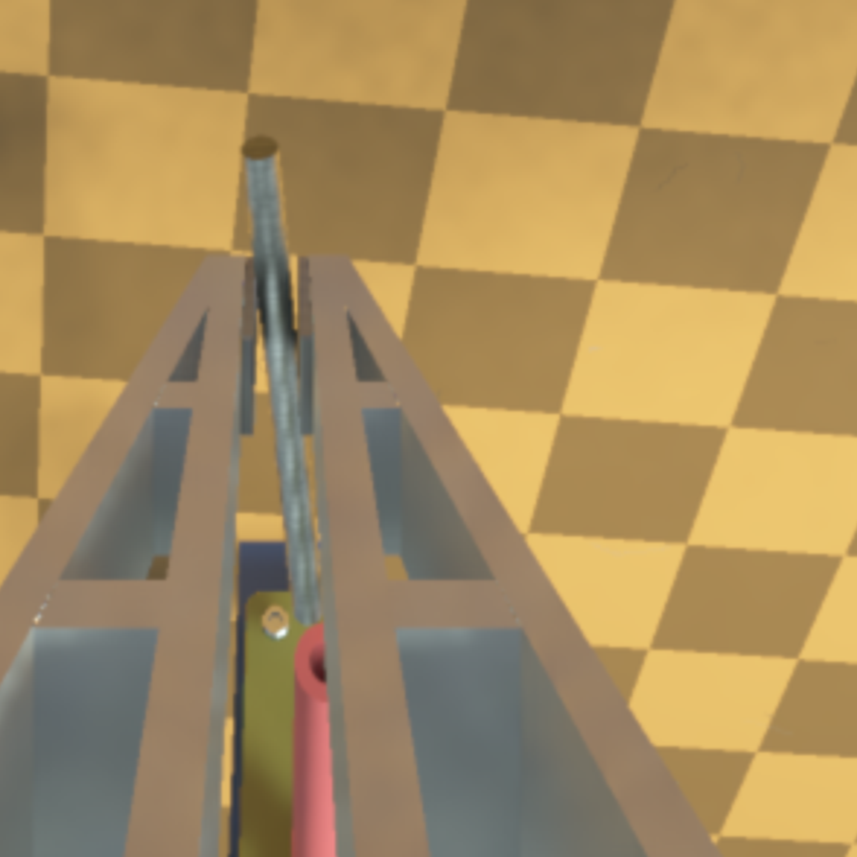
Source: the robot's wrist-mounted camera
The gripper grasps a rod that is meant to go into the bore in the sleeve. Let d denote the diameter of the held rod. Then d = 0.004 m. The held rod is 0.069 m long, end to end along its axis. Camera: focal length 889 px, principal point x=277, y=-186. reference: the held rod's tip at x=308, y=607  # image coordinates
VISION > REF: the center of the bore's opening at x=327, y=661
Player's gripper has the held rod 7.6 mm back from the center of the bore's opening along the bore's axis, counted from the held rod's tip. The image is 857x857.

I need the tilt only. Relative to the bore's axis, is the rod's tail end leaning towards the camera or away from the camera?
away
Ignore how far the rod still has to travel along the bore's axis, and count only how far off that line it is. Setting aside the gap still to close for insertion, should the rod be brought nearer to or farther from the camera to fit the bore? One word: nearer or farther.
nearer
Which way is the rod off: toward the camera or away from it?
Away from the camera, 1.5 mm.
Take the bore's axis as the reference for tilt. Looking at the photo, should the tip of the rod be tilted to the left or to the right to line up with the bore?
To the left.
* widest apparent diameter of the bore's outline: 45 px
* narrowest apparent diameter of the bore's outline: 36 px
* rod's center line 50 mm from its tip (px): x=274, y=290
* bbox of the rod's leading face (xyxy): [292, 589, 324, 625]
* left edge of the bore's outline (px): x=309, y=659
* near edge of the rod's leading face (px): x=307, y=625
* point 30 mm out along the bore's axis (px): x=332, y=497
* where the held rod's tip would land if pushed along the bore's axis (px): x=307, y=645
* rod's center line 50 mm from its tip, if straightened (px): x=314, y=303
